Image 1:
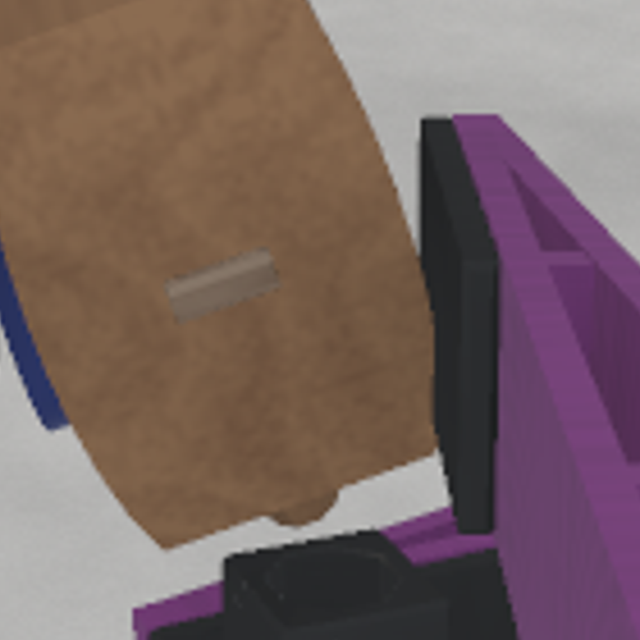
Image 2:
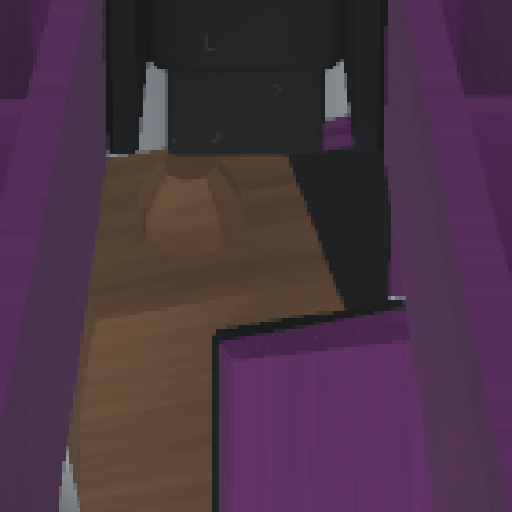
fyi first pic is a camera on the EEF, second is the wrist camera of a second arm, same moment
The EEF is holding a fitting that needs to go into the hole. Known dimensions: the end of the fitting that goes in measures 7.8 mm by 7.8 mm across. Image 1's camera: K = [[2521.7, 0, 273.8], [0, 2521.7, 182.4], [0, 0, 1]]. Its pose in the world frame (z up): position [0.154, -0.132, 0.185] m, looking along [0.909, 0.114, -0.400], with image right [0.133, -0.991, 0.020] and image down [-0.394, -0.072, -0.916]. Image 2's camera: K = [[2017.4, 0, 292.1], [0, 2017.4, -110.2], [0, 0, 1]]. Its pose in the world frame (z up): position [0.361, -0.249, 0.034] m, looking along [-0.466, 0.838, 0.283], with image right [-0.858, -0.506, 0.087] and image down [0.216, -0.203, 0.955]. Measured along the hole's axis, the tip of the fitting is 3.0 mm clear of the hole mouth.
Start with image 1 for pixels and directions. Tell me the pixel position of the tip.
[304, 508]

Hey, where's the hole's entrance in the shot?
[333, 576]

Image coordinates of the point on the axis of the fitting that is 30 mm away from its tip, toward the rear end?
[163, 115]

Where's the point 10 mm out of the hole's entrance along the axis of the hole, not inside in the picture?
[334, 436]

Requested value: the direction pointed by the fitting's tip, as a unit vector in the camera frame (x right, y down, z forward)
[0.30, 0.86, 0.42]

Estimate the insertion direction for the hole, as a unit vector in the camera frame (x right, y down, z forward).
[0.00, 0.95, 0.32]

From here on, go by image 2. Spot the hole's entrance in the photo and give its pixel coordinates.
[245, 127]

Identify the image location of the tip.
[189, 162]

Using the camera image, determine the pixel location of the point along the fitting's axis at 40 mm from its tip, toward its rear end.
[200, 497]

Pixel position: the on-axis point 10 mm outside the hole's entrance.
[246, 245]

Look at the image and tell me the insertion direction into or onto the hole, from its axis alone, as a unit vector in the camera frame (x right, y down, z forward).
[0.01, -0.96, -0.27]

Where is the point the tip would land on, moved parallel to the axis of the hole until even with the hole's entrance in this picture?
[189, 126]

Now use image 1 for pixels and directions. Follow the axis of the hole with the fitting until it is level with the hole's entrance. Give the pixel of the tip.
[304, 548]

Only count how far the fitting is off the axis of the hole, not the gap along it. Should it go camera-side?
Yes.

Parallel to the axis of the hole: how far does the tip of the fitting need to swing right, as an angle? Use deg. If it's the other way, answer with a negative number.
-17

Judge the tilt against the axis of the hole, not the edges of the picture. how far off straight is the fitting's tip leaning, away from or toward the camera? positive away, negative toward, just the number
+8°

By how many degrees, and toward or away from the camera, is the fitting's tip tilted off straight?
8 degrees, away from the camera.
